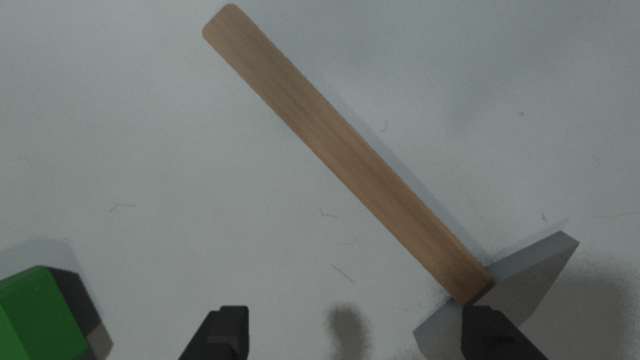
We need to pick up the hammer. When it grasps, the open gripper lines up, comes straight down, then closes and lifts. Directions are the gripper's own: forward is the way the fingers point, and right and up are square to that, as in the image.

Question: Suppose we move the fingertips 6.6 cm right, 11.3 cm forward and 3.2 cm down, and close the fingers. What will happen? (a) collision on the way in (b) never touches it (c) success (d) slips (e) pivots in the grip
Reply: c
